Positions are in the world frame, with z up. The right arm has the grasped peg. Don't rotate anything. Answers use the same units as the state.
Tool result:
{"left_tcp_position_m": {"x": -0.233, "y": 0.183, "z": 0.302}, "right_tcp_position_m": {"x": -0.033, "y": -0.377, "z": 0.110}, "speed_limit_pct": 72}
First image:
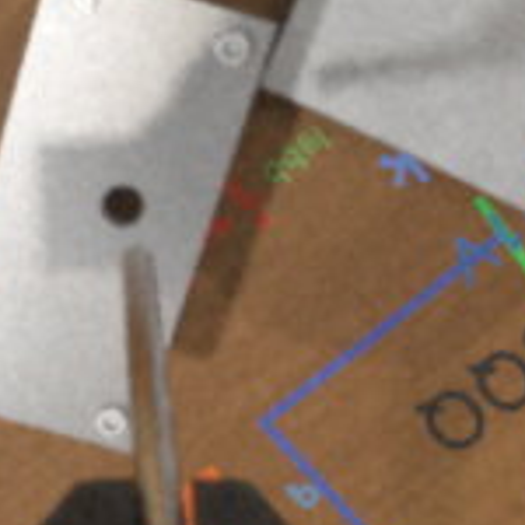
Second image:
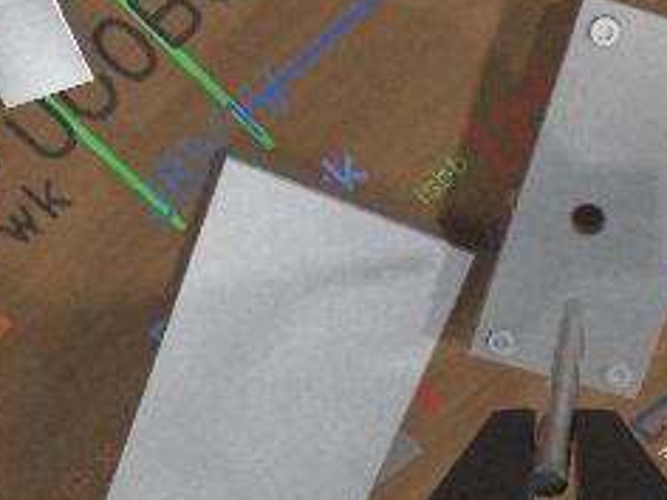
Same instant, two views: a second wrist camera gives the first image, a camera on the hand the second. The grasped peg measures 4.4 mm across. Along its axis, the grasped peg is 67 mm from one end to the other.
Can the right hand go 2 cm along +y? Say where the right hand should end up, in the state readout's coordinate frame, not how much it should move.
{"x": -0.033, "y": -0.357, "z": 0.110}
